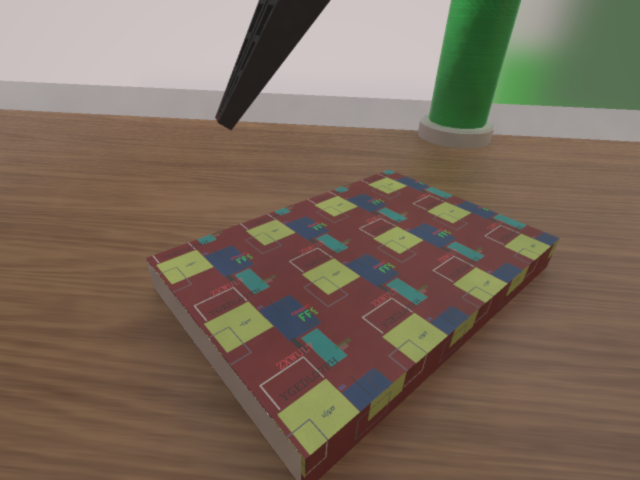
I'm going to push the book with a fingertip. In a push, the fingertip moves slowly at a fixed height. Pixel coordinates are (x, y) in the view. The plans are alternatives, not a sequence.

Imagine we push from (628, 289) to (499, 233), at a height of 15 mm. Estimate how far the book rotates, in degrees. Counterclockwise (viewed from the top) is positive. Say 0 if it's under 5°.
13

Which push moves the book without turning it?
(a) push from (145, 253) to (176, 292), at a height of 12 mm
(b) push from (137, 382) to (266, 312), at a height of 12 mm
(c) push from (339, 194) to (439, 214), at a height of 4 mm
(b)

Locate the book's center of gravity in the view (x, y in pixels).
(364, 262)

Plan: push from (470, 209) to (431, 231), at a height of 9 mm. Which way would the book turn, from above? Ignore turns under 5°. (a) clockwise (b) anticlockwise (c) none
c

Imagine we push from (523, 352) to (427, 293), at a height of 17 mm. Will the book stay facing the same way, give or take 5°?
Yes.

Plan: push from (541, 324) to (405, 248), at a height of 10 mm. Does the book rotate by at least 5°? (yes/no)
yes

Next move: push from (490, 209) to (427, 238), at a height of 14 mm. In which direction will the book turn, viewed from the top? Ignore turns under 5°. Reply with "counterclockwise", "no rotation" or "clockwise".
no rotation
